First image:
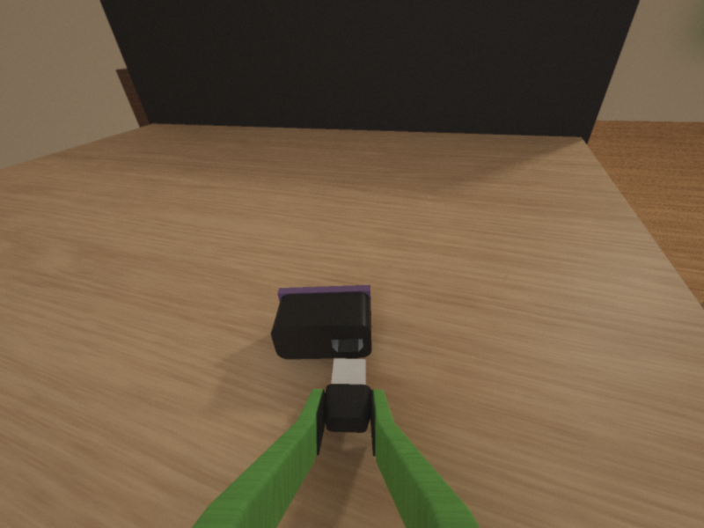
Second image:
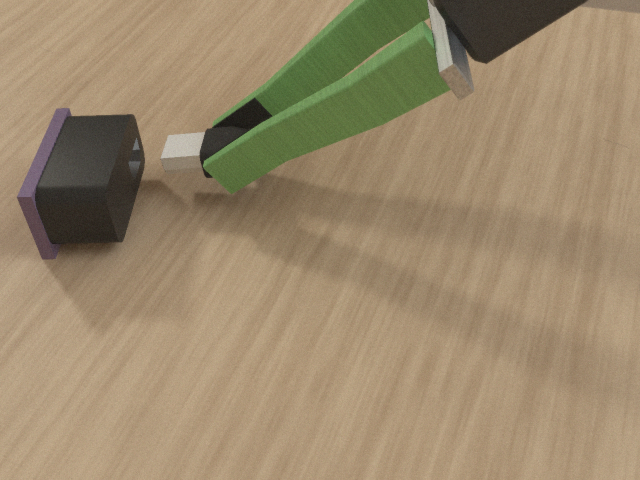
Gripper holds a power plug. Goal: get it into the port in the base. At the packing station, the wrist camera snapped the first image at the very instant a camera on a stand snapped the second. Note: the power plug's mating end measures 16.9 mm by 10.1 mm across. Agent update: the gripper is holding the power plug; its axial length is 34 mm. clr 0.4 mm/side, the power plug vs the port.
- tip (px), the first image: [350, 365]
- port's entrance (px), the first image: [347, 345]
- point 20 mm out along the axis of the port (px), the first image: [346, 376]
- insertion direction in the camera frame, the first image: [0.02, -0.59, 0.81]
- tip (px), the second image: [167, 156]
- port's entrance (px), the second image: [135, 160]
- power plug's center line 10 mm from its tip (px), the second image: [190, 154]
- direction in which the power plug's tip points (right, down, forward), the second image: [-0.99, 0.07, 0.13]
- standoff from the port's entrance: 13 mm
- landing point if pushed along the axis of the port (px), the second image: [136, 157]
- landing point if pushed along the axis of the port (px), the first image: [350, 345]
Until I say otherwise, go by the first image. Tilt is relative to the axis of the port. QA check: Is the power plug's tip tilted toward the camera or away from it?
The tip is tilted 5° away from the camera.
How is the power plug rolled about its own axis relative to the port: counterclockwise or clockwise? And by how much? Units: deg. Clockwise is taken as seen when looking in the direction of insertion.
clockwise, 2°
